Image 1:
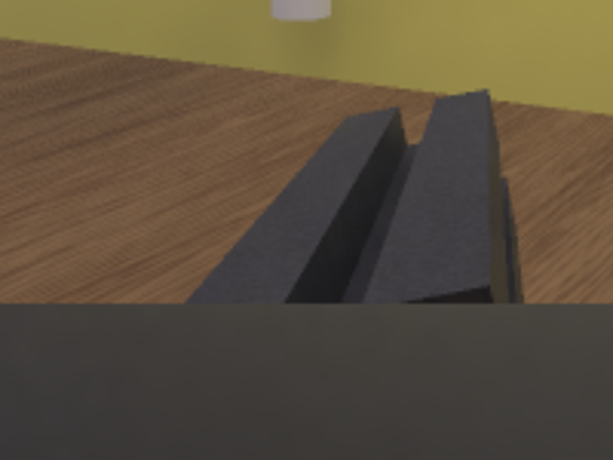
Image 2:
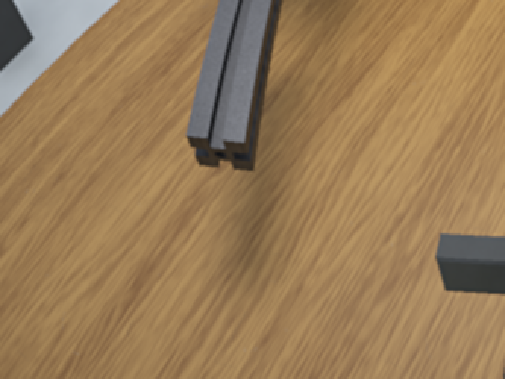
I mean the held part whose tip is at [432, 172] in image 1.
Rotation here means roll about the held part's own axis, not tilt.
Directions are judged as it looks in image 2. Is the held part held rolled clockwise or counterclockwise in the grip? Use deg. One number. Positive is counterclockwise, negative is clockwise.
-11
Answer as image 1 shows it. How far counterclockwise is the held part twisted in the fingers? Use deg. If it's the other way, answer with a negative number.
11
